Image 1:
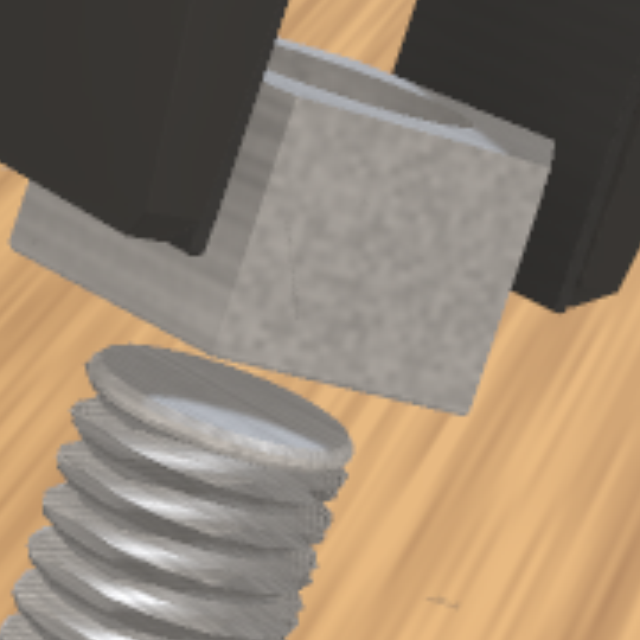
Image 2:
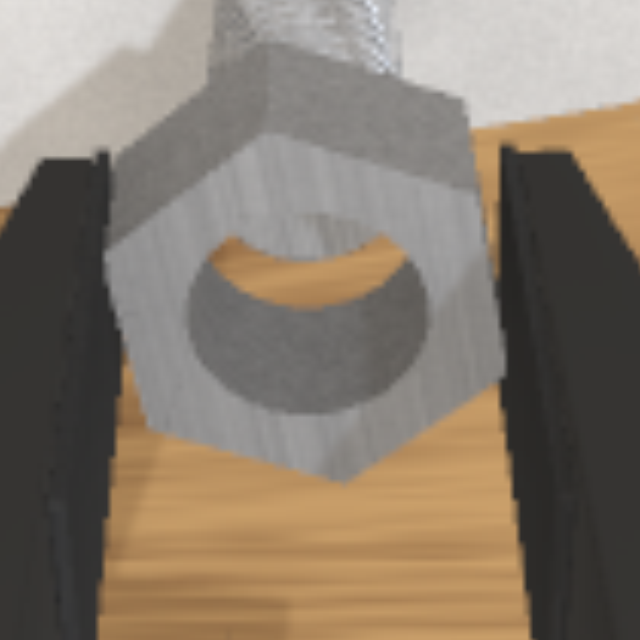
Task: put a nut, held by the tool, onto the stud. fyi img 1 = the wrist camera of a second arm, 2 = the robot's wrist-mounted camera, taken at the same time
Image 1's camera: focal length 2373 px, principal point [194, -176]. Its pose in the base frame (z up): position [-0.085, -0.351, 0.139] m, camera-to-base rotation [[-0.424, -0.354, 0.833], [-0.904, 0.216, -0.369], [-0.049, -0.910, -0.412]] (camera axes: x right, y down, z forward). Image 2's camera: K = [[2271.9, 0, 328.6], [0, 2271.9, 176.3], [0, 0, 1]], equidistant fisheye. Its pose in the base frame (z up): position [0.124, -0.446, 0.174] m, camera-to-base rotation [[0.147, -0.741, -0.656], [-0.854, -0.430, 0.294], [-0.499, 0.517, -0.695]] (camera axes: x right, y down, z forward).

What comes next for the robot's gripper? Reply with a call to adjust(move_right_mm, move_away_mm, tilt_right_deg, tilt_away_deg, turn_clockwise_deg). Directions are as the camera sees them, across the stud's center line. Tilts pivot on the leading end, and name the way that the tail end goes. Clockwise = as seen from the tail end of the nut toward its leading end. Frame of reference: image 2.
adjust(0.0, 0.0, 0, 0, 0)
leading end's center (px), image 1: [252, 309]
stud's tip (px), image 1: [224, 395]
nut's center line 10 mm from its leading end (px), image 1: [309, 137]
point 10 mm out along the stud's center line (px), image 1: [281, 223]
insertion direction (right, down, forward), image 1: [-0.31, 0.95, 0.01]
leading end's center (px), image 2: [306, 212]
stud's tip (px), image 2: [306, 178]
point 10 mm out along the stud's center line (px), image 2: [307, 249]
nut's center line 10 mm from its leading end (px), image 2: [307, 287]
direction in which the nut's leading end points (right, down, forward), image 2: [-0.01, -0.51, 0.86]
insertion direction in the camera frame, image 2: [-0.02, -0.51, 0.86]
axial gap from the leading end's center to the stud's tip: 5 mm
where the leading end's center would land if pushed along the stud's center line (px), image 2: [306, 178]
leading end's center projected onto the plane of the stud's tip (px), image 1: [224, 394]
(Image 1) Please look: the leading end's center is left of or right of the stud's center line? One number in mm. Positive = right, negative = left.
0
